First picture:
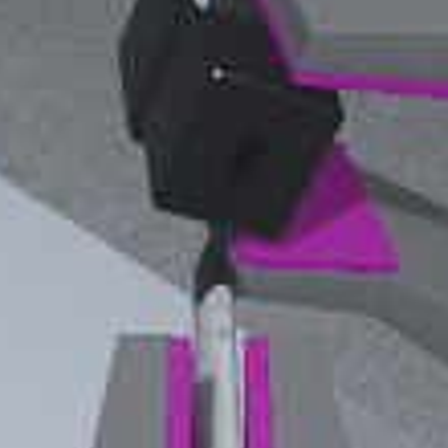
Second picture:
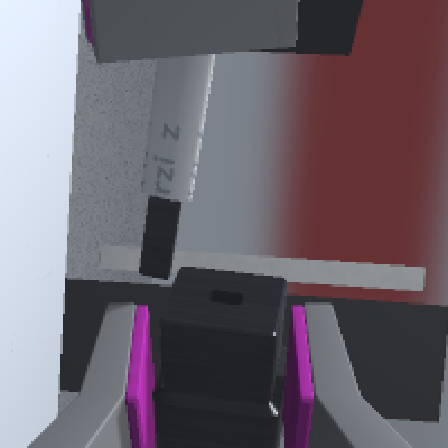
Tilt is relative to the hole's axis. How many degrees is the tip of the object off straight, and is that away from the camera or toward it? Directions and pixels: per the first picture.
11°, away from the camera

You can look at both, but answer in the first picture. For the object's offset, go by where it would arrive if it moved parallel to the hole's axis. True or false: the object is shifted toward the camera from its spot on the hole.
False

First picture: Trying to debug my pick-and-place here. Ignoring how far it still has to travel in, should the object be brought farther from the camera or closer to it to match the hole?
Closer

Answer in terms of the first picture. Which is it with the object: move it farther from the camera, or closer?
Move it closer to the camera, 9.0 mm.

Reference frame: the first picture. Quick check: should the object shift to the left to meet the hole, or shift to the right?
It should shift to the right.

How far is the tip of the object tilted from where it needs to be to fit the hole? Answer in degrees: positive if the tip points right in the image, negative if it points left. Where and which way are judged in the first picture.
+4°
